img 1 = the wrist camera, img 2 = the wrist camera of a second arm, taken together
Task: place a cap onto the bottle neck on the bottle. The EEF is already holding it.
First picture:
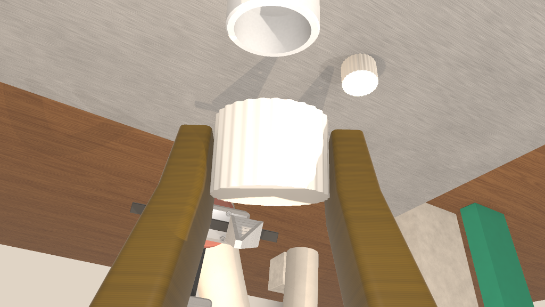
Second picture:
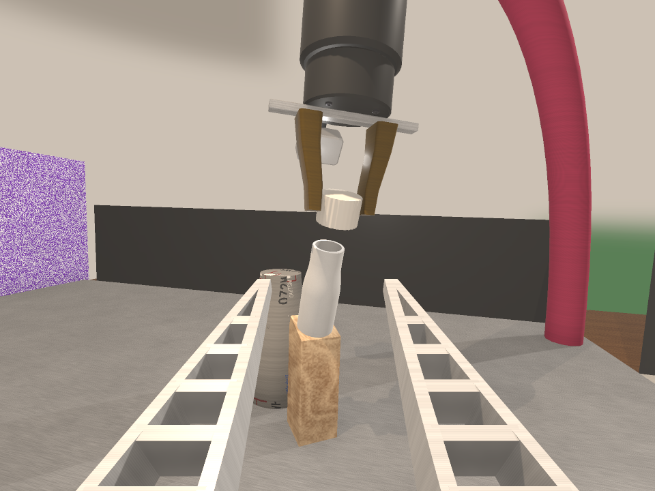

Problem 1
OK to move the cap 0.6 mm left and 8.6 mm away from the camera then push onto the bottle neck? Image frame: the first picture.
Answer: No. That move goes the wrong way. Shift the cap 0.6 mm left and 8.6 mm towards the camera. Then slide it straight on.
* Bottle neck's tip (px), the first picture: x=272, y=32
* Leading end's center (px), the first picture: x=271, y=122
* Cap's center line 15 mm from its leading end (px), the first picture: x=270, y=173
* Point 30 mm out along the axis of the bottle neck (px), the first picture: x=269, y=132
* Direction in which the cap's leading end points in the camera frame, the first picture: [0.03, -0.96, 0.29]
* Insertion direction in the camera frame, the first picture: [0.03, -0.96, 0.29]
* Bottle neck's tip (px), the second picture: x=328, y=246
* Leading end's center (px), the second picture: x=336, y=222
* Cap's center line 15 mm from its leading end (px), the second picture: x=339, y=203
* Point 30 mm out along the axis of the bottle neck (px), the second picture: x=334, y=210
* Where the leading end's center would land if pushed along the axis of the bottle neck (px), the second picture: x=331, y=250
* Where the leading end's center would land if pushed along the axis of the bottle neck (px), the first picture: x=274, y=49
